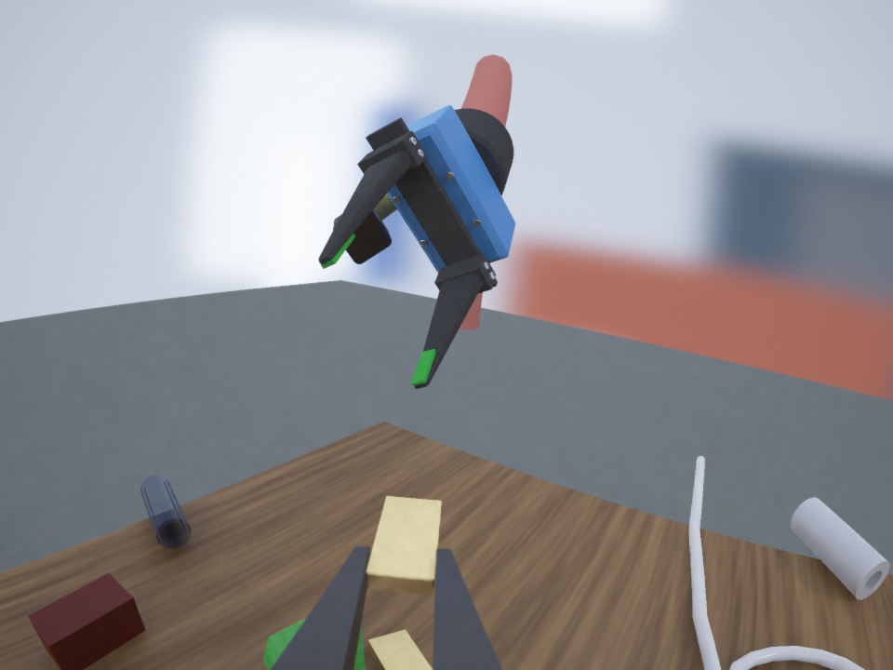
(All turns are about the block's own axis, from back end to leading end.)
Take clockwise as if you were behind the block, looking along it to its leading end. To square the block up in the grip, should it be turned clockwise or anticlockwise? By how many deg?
anticlockwise, 3°
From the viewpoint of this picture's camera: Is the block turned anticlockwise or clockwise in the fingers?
clockwise
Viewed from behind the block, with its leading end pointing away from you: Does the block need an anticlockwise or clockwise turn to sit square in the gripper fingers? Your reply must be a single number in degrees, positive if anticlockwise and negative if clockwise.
3
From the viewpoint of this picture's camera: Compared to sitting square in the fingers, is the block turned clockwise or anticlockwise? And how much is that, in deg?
clockwise, 3°
